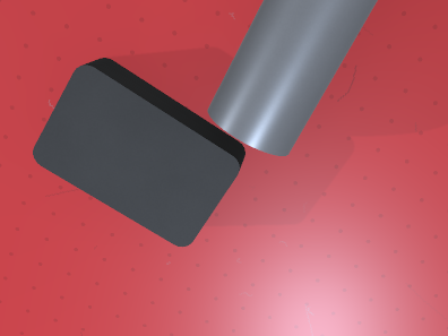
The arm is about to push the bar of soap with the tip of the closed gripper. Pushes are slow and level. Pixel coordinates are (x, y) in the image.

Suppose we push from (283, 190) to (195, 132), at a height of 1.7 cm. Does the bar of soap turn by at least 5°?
Yes.
